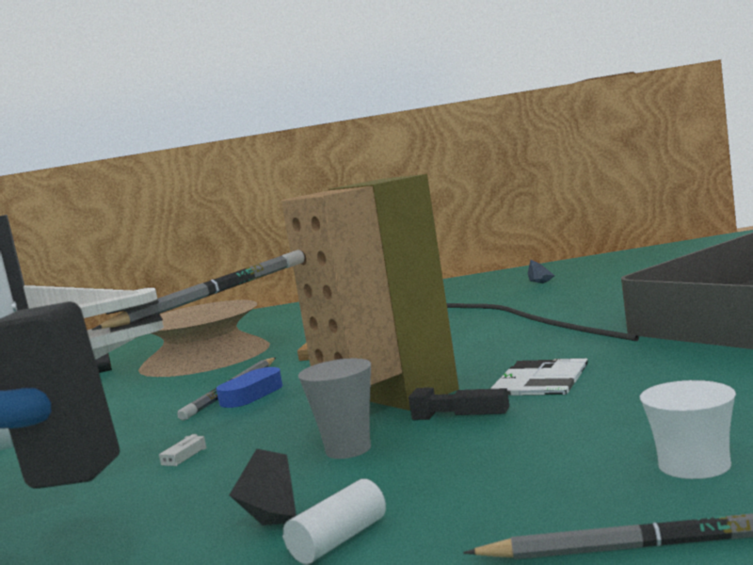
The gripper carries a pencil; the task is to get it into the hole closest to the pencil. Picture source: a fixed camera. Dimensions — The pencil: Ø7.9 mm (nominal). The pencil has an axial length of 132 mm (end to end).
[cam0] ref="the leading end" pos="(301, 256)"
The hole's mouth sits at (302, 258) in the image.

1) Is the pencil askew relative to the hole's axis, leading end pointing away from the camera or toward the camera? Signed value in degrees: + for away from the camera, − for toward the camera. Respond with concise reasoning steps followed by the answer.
If it were straight, the pencil would be seen about 57° from end-on
It's seen about 53° from end-on
Its back end leans 57 - 53 = 4° toward the camera, so its leading end points away from the camera
Final answer: 4
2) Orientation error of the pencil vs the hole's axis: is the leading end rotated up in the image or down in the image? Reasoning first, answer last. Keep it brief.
Leading end at (301, 256)
50 mm back along its center line: (231, 280)
If it were straight, that would be at (225, 274)
The difference has a component of 7.1 px down in the image
At about 1.84 px/mm, that's 7.1 / 1.84 = 3.9 mm
Its back end leans asin(3.9 / 50) = 4° that way, so its leading end points up in the image
Final answer: Up
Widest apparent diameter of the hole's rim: 15 px
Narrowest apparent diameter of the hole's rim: 8 px
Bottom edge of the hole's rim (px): (303, 265)
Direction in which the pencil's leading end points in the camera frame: [0.70, -0.28, 0.66]
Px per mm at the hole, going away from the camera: 0.9
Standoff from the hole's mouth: 0.4 mm
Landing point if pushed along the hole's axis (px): (301, 255)
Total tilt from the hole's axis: 6°
